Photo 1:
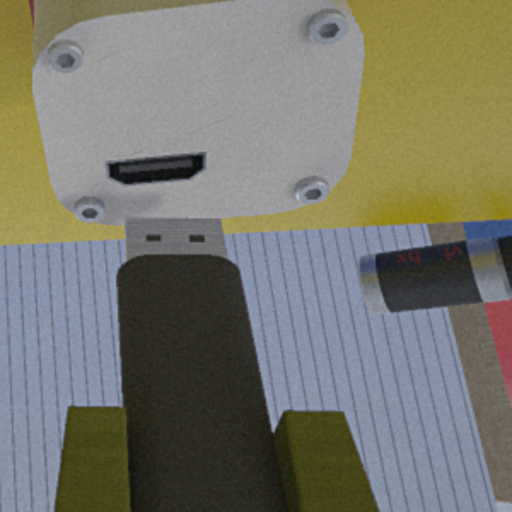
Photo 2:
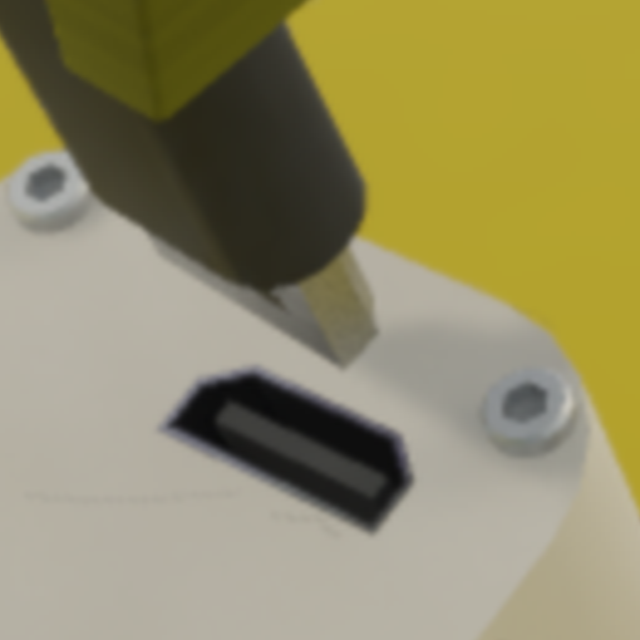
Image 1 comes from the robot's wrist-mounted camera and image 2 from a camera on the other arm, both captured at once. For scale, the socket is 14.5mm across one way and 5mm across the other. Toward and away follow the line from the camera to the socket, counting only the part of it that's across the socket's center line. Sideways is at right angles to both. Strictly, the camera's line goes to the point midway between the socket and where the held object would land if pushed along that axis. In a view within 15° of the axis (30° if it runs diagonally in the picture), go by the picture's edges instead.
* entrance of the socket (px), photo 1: [156, 170]
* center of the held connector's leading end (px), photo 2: [279, 284]
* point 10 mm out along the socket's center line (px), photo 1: [163, 218]
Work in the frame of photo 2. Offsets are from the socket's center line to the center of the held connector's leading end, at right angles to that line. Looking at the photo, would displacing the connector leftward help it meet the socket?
Yes
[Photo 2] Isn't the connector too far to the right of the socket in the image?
Yes
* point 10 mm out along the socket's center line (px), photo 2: [238, 332]
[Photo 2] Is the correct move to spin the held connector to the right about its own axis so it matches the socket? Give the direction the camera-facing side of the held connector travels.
yes
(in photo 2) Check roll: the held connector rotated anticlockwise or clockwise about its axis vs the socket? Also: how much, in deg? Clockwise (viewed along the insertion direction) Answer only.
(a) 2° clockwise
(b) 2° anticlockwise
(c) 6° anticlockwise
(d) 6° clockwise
d
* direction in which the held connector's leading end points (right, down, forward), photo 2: [0.28, 0.52, 0.81]
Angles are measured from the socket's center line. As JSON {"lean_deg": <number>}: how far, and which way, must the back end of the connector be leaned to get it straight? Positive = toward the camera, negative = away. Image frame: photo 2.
{"lean_deg": -2}
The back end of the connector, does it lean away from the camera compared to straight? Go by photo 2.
No
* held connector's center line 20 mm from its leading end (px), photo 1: [185, 339]
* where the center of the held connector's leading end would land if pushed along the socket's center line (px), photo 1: [165, 188]
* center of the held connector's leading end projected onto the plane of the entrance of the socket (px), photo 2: [324, 372]
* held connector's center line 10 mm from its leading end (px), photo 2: [220, 174]
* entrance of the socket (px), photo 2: [295, 440]
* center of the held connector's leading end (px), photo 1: [171, 227]
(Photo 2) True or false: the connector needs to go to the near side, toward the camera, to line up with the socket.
True
